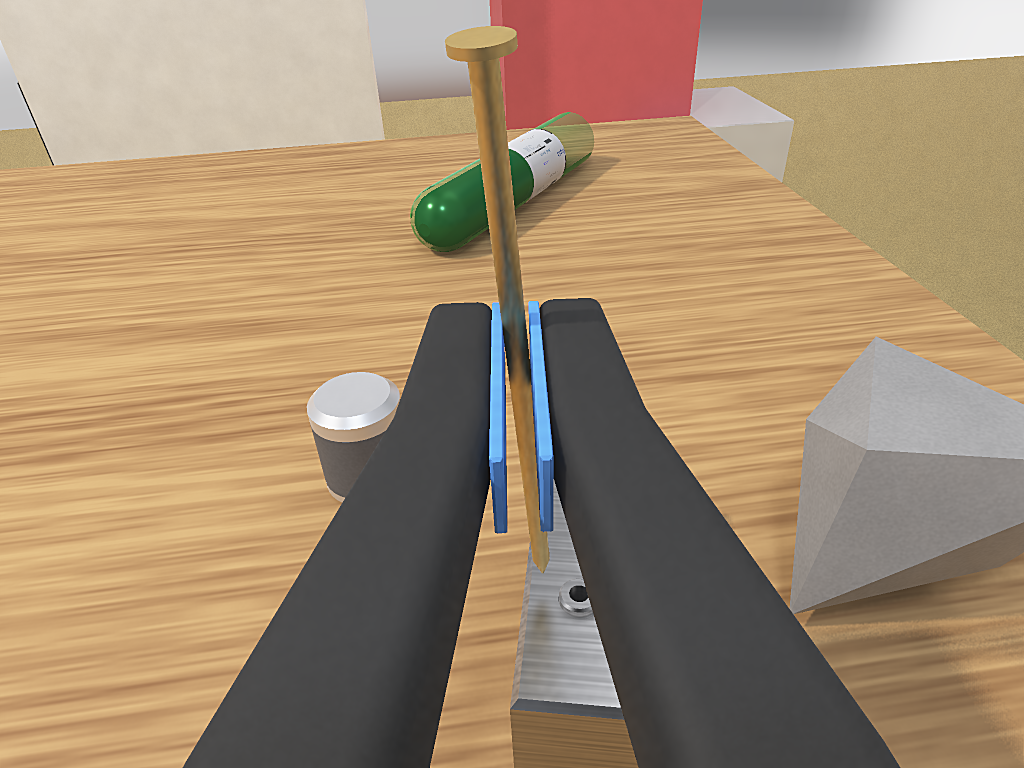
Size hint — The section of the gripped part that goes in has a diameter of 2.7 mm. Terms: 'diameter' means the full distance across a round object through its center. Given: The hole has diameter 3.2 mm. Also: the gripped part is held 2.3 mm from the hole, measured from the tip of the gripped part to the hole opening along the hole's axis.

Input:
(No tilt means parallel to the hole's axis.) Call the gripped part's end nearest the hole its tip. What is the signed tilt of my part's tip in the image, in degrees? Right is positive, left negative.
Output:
3°
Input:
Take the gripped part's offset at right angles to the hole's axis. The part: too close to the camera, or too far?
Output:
Too far
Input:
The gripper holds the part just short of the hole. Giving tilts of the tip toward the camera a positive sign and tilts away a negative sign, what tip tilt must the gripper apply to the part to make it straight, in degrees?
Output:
+7°
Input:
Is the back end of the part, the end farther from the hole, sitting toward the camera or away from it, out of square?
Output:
Toward the camera
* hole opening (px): [579, 593]
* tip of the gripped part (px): [542, 572]
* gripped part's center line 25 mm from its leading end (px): [531, 471]
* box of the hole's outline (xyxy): [569, 585, 589, 602]
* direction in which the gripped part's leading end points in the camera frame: [0.09, 0.74, 0.67]
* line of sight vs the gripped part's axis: 32°
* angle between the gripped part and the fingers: 84°
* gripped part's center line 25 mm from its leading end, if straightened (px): [541, 456]
